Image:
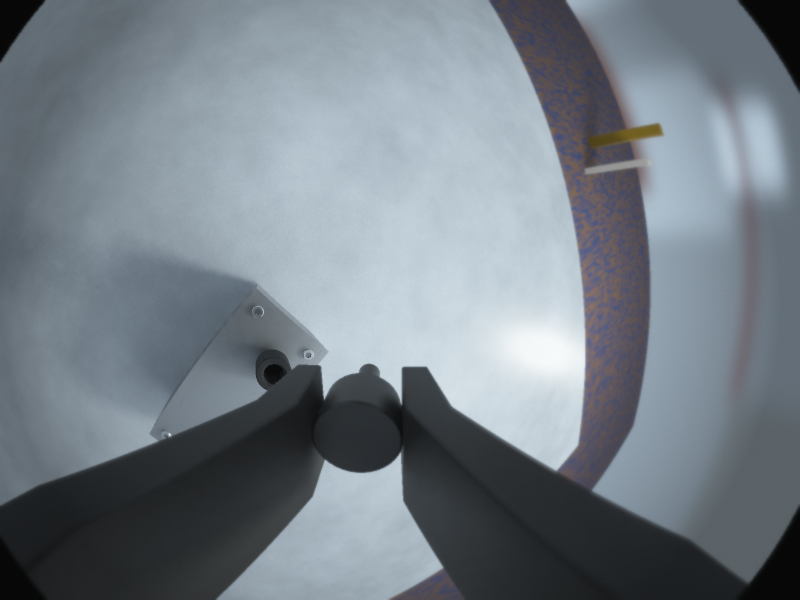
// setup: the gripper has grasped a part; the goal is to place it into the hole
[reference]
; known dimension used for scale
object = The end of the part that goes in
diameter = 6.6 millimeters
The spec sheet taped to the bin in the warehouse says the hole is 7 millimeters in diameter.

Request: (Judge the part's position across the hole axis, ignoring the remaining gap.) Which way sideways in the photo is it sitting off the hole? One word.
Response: right
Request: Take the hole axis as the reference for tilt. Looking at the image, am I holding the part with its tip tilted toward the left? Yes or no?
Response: No
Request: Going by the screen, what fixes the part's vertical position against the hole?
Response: Bring it lower
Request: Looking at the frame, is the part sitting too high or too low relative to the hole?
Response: Too high
